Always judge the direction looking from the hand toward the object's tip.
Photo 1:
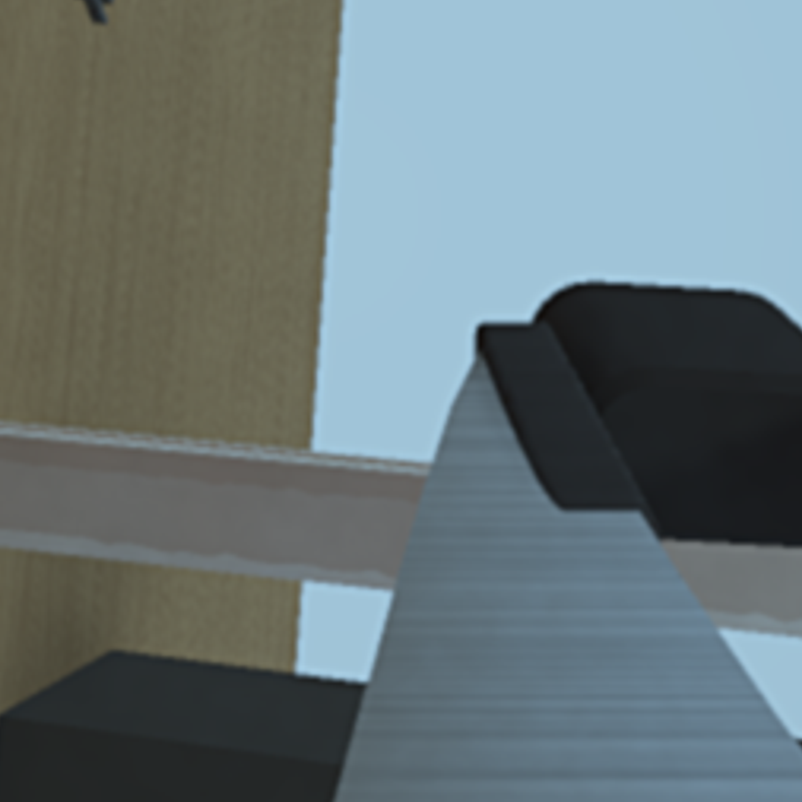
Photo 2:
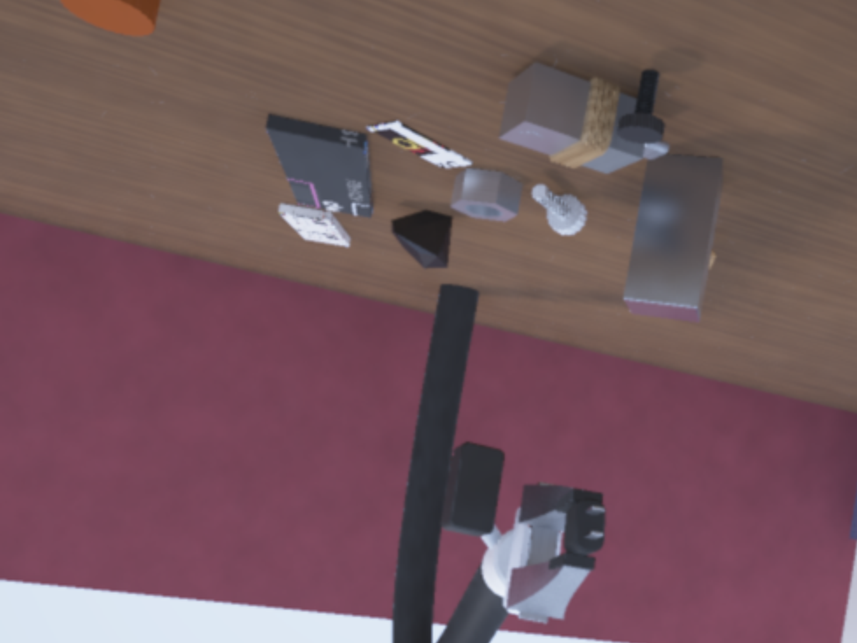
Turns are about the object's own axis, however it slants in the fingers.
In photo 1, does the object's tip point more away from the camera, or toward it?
away
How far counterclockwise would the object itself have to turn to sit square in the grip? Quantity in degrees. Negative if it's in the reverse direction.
4
